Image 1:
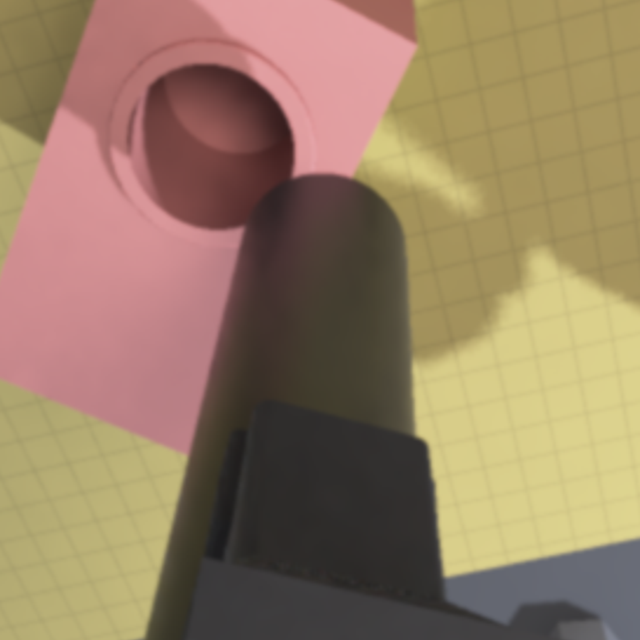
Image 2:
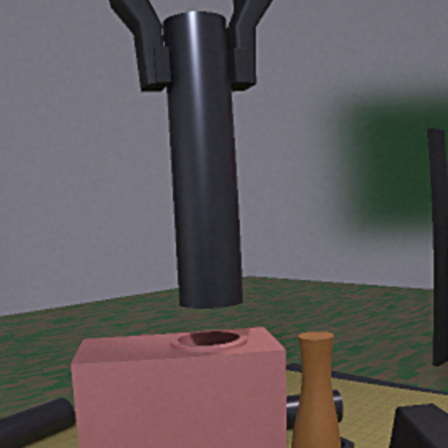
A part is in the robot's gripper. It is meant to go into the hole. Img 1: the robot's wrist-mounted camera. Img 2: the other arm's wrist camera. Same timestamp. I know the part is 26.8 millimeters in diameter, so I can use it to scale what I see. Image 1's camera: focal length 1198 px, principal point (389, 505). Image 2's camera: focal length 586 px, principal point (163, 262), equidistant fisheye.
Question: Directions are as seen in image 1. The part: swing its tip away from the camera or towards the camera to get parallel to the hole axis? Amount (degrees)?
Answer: 0°
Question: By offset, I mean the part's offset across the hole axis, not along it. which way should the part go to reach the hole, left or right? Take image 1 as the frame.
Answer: left
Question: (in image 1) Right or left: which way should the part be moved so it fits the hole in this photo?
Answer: left
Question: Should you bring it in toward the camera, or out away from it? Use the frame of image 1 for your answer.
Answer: In toward the camera
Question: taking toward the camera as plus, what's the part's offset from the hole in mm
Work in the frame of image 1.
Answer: -5 mm
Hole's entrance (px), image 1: (211, 150)
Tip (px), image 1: (324, 253)
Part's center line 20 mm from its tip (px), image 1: (319, 307)
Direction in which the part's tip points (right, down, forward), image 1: [-0.01, -0.57, 0.82]
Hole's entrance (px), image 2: (208, 338)
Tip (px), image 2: (211, 302)
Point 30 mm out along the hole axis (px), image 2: (205, 273)
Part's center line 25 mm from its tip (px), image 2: (208, 242)
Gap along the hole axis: 2.0 cm
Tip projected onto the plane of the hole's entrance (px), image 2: (213, 349)
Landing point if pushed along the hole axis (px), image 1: (328, 208)
